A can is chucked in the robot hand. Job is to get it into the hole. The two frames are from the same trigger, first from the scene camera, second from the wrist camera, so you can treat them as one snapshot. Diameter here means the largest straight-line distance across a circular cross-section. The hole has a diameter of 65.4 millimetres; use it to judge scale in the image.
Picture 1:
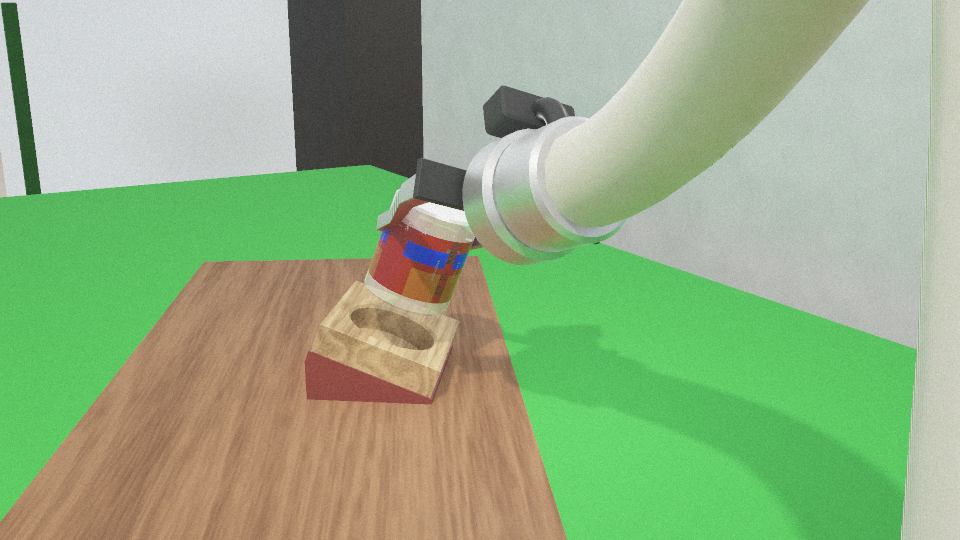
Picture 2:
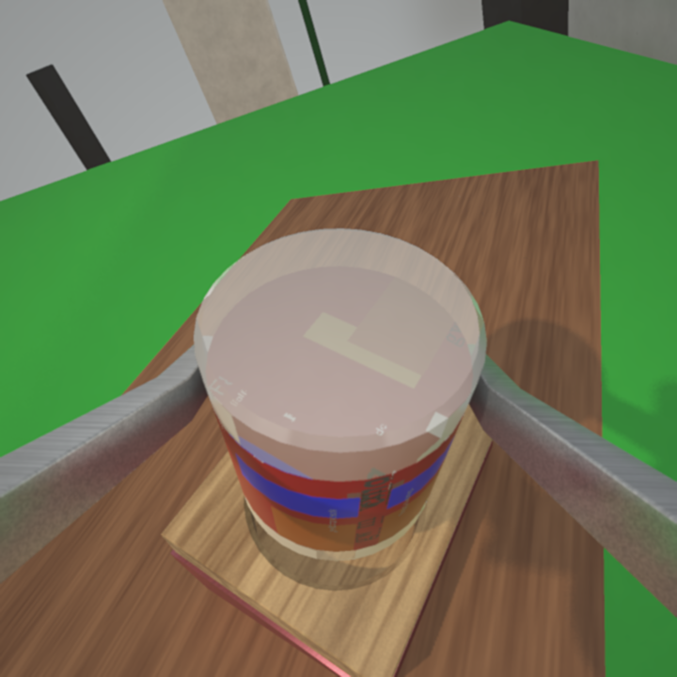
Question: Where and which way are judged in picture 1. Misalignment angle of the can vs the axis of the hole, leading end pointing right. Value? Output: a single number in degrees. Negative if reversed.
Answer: 0

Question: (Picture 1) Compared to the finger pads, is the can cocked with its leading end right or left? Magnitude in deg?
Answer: 0°
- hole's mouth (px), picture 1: [393, 326]
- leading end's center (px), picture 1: [405, 296]
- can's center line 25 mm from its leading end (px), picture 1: [416, 265]
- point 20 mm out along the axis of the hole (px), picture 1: [402, 302]
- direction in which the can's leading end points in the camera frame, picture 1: [-0.35, 0.89, 0.29]
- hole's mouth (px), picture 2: [335, 489]
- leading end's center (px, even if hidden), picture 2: [336, 461]
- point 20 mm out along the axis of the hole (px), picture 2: [336, 467]
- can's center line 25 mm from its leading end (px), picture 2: [337, 424]
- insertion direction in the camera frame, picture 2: [-0.02, 0.64, 0.77]
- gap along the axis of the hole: 25.7 mm
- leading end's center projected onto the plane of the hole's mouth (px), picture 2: [335, 490]
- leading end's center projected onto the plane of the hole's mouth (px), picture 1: [393, 326]
